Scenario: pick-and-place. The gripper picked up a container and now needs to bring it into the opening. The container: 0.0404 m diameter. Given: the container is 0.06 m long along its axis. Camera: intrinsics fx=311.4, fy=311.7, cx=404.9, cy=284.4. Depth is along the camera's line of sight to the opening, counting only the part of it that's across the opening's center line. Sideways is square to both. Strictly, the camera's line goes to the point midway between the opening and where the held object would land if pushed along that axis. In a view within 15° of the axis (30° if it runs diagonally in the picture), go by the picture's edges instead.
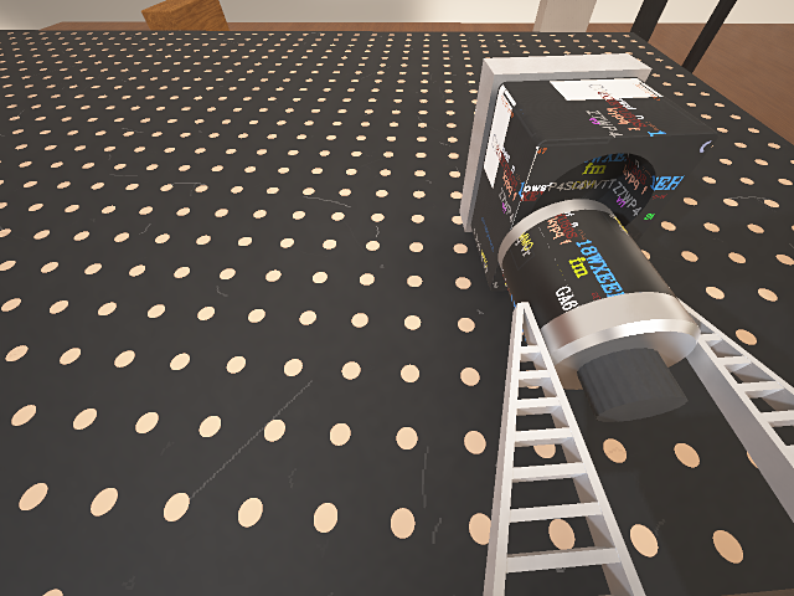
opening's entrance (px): [588, 208]
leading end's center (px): [551, 241]
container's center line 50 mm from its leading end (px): [618, 370]
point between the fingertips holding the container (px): [591, 302]
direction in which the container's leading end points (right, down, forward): [-0.07, -0.78, 0.62]
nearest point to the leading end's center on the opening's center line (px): [602, 228]
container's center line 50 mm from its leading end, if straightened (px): [618, 370]
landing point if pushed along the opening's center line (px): [541, 222]
